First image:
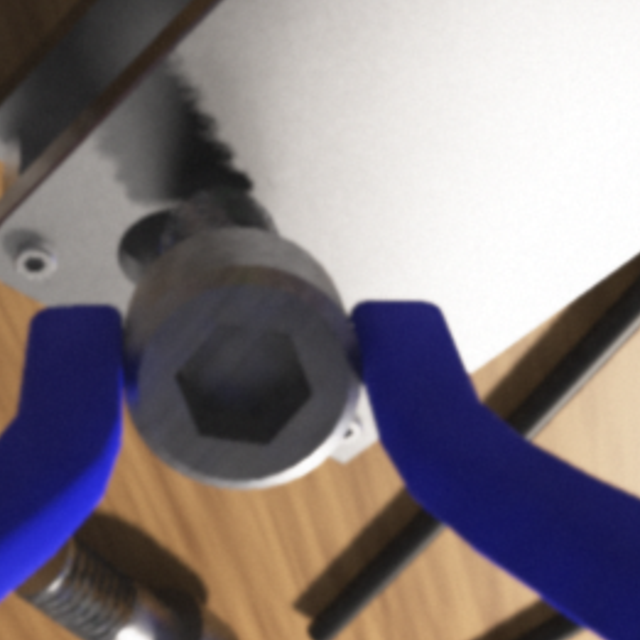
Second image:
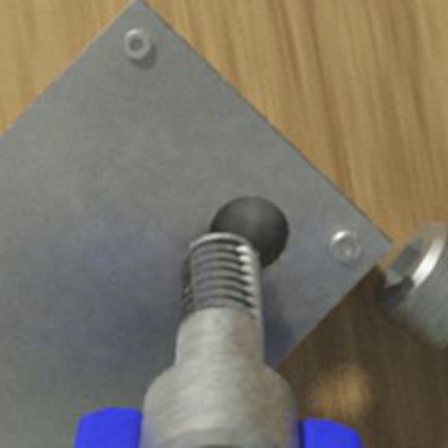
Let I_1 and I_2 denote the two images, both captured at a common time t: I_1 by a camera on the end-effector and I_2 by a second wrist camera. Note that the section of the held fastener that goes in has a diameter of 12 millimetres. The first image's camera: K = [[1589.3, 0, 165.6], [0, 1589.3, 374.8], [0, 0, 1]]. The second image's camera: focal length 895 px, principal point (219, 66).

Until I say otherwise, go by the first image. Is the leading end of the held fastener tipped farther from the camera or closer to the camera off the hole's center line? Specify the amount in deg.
27° farther
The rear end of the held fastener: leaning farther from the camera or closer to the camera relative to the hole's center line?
closer
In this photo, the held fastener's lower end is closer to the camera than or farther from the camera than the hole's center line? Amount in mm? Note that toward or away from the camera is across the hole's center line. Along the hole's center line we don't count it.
3 mm closer
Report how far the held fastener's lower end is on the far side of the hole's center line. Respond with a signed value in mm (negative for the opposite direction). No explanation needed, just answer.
-3
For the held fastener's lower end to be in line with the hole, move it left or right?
left
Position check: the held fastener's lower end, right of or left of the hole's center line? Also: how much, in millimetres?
4 mm right
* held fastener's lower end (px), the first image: (220, 243)
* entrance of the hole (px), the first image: (177, 253)
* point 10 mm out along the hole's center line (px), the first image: (182, 323)
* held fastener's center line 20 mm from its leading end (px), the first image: (230, 306)
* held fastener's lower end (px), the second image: (221, 262)
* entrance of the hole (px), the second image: (249, 236)
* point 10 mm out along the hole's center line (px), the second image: (252, 250)
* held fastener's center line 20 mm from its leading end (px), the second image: (220, 364)
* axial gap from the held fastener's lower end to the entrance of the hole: 3 mm
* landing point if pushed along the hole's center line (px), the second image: (221, 258)
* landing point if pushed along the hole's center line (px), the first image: (218, 225)
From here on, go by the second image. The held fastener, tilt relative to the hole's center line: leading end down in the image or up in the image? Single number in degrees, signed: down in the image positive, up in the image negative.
-27
